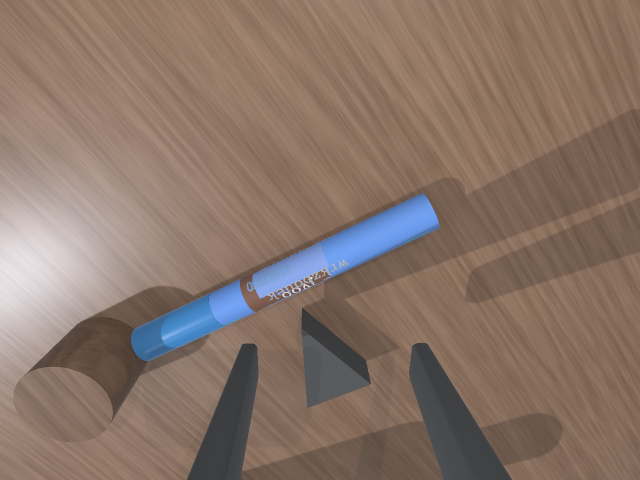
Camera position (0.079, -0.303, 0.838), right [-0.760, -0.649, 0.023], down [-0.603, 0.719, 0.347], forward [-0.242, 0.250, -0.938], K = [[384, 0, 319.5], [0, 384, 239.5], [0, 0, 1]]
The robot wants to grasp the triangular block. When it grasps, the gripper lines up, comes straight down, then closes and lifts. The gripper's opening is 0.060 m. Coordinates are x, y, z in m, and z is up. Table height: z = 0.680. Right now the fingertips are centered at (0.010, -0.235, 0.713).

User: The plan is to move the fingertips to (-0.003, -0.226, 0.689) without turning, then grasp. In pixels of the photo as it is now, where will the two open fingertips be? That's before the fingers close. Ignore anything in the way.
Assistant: (273, 354) and (402, 353)

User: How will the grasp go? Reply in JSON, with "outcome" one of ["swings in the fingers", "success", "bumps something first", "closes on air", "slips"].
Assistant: {"outcome": "success"}

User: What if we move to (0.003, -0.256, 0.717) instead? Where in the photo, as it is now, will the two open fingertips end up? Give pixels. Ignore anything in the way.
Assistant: (305, 340) and (465, 339)
